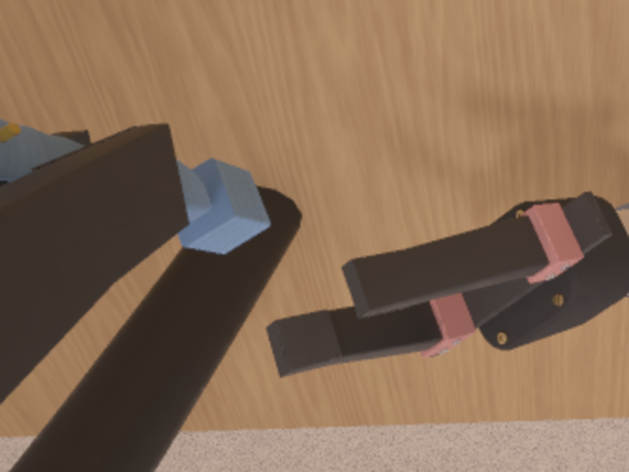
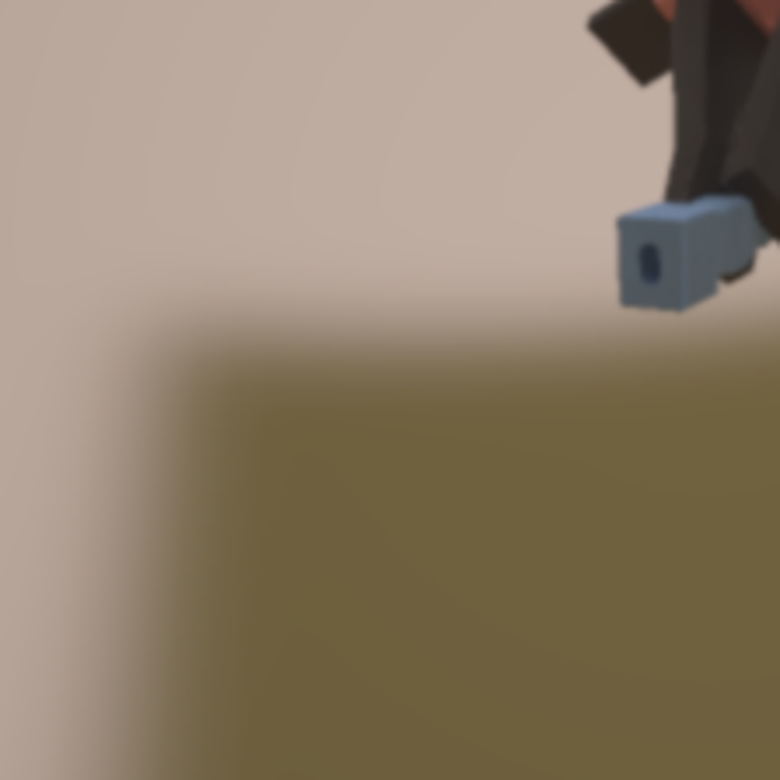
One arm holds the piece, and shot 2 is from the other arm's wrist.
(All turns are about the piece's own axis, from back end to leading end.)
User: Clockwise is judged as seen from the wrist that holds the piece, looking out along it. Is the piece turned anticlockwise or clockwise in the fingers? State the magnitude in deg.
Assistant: anticlockwise, 27.6°
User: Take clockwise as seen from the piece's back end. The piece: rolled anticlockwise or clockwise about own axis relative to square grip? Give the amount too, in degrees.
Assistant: anticlockwise, 27.6°
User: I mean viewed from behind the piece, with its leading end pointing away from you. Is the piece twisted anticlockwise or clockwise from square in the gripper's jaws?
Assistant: anticlockwise
